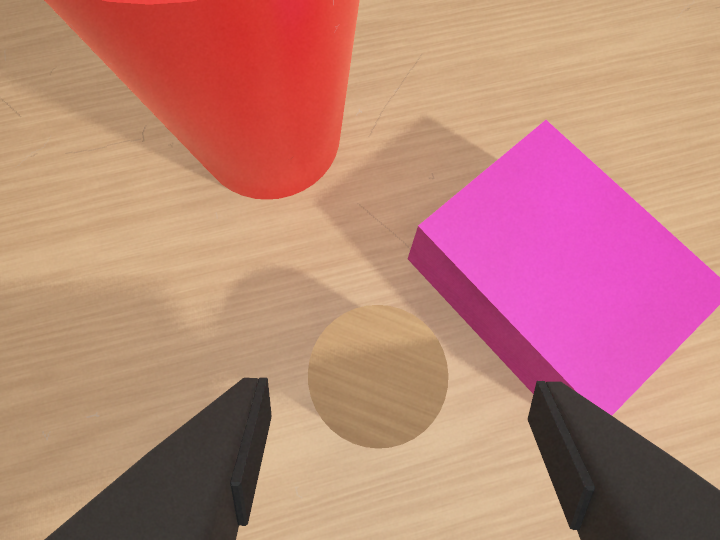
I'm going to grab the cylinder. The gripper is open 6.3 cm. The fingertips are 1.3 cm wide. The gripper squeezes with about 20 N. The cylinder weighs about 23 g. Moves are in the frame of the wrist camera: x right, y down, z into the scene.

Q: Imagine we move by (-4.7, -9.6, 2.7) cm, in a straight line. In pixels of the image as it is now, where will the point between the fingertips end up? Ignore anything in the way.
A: (233, 51)

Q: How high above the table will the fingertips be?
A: 4.8 cm

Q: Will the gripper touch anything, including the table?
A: Yes

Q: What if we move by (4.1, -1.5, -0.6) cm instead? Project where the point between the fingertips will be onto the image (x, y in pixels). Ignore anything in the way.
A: (583, 340)

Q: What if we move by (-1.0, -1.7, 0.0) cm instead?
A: (359, 327)
